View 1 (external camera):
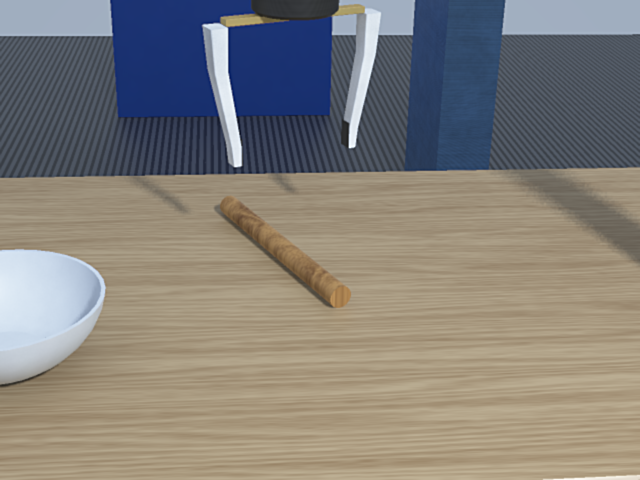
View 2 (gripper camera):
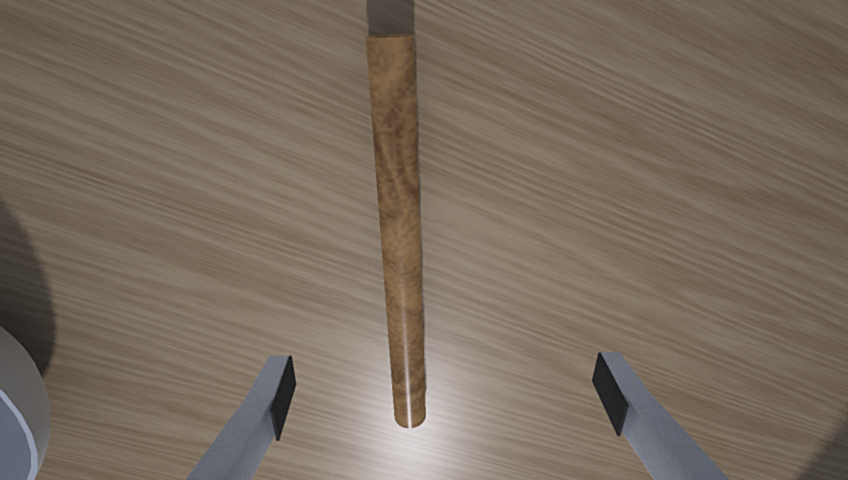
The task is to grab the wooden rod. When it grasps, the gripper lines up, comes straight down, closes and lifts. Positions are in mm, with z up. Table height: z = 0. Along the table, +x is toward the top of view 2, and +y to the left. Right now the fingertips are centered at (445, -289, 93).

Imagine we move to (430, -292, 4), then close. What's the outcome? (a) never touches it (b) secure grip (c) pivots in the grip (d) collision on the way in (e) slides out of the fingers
b

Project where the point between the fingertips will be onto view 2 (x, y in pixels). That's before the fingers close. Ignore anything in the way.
(439, 271)
